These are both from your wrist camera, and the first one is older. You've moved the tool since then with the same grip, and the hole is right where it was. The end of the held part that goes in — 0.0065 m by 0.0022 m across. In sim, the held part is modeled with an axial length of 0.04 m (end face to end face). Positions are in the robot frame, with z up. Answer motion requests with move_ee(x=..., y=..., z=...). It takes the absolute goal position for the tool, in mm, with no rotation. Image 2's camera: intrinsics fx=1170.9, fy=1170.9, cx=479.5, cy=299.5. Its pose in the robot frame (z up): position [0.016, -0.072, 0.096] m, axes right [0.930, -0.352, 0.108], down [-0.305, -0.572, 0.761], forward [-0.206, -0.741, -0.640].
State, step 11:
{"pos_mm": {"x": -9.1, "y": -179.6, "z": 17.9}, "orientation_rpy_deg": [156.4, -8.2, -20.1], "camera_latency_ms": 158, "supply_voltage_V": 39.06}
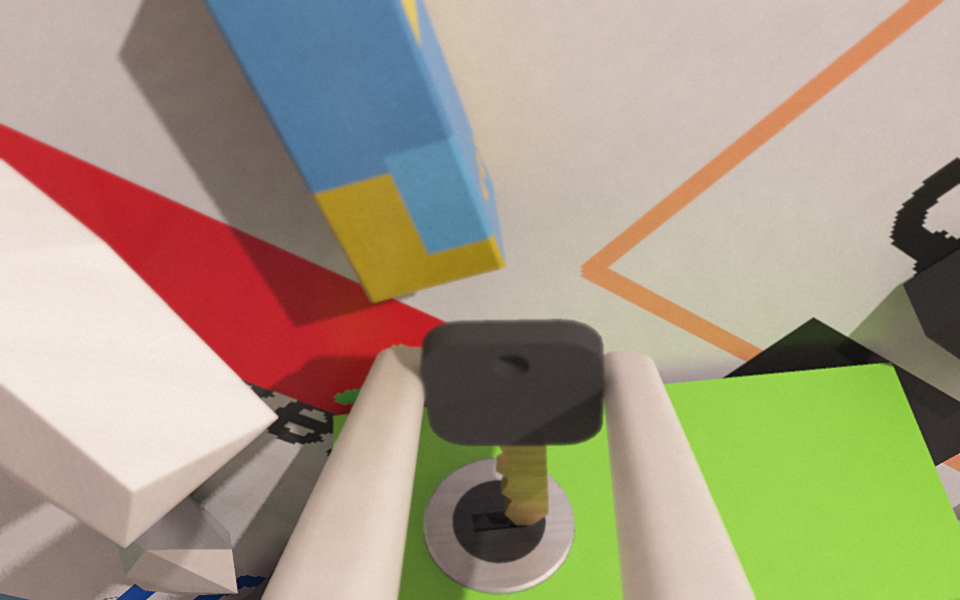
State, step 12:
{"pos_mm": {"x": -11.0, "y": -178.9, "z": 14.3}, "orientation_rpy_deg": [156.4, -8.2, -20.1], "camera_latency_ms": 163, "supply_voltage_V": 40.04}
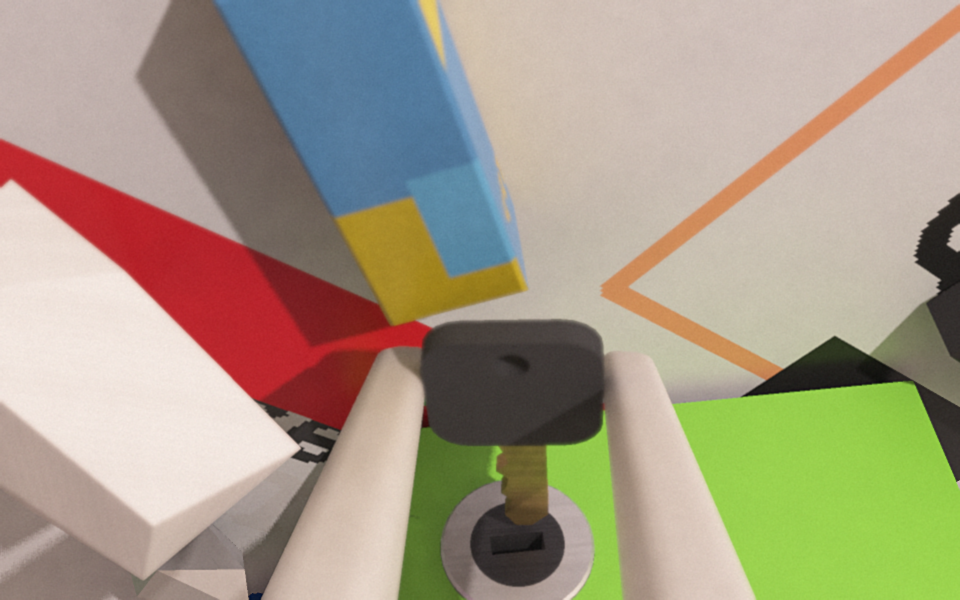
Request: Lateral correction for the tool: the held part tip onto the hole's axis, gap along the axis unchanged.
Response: move_ee(x=-12.1, y=-178.5, z=16.8)
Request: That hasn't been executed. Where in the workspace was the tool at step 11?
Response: {"x": -9.1, "y": -179.6, "z": 17.9}
